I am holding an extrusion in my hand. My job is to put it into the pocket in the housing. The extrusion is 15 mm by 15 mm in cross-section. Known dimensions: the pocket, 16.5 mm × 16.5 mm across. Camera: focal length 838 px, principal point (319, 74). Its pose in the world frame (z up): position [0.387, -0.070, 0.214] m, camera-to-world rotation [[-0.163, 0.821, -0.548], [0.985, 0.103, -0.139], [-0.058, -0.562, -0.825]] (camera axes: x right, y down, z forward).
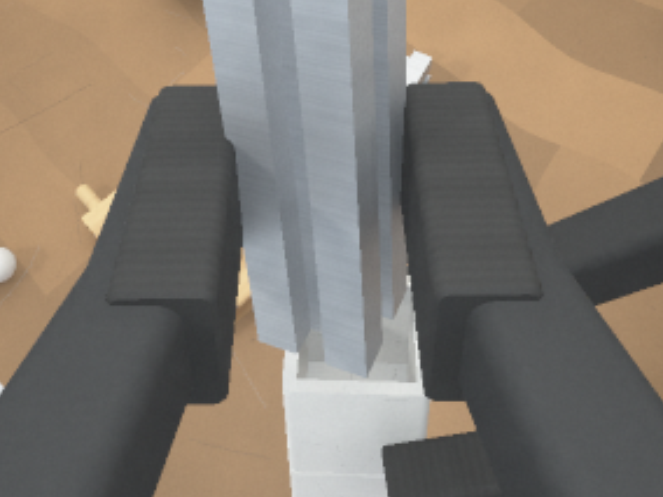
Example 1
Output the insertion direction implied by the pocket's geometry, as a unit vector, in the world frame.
[0.33, 0.02, -0.95]
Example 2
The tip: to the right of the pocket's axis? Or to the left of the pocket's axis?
left
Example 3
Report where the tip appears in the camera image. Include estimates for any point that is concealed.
(334, 314)
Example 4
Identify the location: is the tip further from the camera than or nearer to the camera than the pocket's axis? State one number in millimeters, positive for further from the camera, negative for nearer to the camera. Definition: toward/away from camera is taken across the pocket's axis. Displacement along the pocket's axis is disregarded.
-5.3
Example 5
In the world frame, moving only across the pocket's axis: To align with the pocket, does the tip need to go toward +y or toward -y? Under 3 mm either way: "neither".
neither
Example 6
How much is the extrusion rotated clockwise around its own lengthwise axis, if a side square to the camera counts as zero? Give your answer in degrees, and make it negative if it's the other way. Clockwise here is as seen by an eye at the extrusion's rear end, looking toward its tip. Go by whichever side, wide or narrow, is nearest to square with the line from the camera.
27.1
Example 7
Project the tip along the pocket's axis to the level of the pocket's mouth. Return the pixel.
(335, 361)
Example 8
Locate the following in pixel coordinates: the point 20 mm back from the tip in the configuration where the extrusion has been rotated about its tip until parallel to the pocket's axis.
(332, 208)
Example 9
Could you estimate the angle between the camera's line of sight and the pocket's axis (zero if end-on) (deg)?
36.2
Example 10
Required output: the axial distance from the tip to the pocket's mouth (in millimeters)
10.6
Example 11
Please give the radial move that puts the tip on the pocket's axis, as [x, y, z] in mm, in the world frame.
[-5.4, 2.2, -1.8]
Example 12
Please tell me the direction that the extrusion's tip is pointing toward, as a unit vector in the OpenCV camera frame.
[0.06, 0.82, 0.57]
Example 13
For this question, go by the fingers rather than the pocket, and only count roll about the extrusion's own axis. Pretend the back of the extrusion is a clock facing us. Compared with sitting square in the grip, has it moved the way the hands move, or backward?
It has moved the way the hands move, 24.6°.
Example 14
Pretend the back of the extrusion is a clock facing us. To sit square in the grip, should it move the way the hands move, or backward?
It should move backward, 24.6°.
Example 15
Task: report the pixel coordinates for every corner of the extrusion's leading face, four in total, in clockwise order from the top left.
(307, 259), (407, 289), (366, 378), (258, 341)
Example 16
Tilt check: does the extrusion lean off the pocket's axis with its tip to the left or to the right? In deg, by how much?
2.3° right
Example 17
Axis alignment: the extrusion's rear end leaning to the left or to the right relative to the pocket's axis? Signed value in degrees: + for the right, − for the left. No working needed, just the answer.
-2.3
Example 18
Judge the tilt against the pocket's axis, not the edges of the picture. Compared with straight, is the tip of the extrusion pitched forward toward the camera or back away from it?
The tip is pitched forward toward the camera.
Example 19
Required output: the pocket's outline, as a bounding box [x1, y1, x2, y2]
[296, 283, 416, 382]
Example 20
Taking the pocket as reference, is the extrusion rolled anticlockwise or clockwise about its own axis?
clockwise
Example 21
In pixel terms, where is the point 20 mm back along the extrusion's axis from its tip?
(326, 204)
